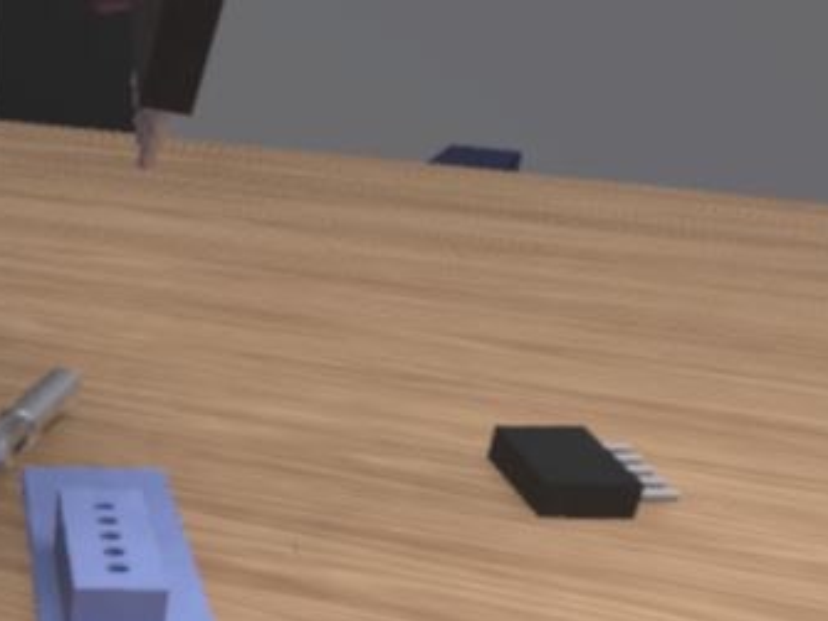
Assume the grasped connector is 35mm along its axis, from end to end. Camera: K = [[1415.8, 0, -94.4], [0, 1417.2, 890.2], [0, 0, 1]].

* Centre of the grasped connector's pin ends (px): (142, 123)
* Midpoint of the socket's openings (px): (109, 534)
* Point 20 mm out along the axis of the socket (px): (119, 440)
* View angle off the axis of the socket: 67.0 deg
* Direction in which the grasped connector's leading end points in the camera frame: [-0.14, 0.61, 0.78]
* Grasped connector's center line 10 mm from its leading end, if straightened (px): (148, 58)
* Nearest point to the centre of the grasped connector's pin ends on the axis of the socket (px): (149, 123)
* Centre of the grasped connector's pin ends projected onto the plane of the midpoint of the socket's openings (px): (103, 534)
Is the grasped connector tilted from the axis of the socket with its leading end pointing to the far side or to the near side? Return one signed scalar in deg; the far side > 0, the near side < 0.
13.5
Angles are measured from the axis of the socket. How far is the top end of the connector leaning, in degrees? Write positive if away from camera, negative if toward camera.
-13.5°
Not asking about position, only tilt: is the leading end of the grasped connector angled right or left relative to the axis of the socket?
Left
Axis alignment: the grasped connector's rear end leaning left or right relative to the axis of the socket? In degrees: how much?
9.8 deg right
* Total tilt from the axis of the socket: 16.6 deg
